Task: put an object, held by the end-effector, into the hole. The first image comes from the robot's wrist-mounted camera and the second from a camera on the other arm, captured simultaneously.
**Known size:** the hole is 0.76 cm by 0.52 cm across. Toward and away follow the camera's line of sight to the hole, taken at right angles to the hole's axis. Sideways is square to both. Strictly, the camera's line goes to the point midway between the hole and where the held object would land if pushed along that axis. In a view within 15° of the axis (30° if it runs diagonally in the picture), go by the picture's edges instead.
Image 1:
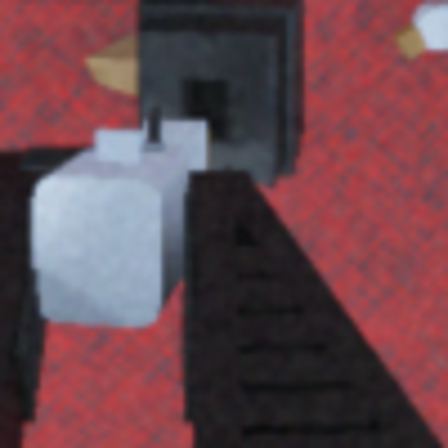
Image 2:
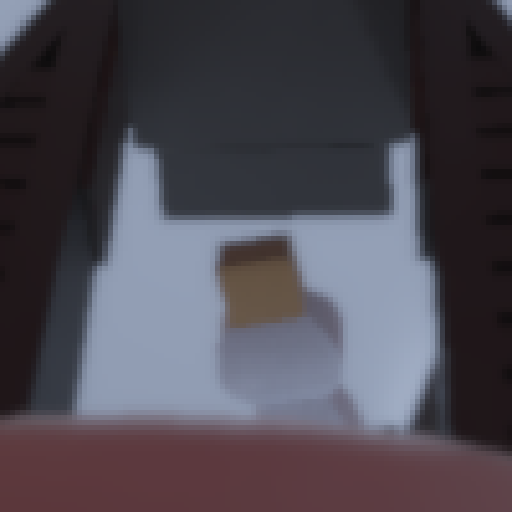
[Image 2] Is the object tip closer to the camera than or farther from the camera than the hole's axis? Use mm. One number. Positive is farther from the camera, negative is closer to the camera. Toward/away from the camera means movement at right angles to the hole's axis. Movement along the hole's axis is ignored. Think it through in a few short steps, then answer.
Image 2: tip at (252, 249), hole at (281, 169)
Image 1: tip at (191, 156), hole at (205, 110)
Let g be the gap along the axis, d the offset away from image 2's camera, and s the offset to the right in image 2
s ≈ -3.1 mm
In image 2 it looks 7.0 mm out along the axis: 0.86 g - 0.51 d - 0.01 s = 7.0
In image 1 it looks 0.9 mm across the axis (right is positive): 0.93 d - 0.36 s = 0.9
Solving: g = 8.0 mm, d = -0.2 mm
Answer: -0.2
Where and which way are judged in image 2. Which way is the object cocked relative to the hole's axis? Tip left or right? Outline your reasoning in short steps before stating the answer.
Tip at (252, 249)
10 mm back along its center line: (277, 337)
If it were straight, that would be at (259, 339)
The difference has a component of 18.4 px right
At about 10.92 px/mm, that's 18.4 / 10.92 = 1.7 mm
Its back end leans asin(1.7 / 10) = 10° that way, so its tip points left
Answer: Left
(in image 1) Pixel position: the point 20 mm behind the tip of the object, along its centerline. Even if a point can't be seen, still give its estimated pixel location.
(160, 187)
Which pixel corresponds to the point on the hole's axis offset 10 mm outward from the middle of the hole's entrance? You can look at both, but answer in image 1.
(192, 136)
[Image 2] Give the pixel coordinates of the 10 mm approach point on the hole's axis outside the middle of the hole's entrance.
(287, 264)
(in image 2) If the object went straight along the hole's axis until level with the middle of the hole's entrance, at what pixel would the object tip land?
(245, 173)
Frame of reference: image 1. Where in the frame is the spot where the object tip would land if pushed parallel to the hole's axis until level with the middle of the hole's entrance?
(201, 134)
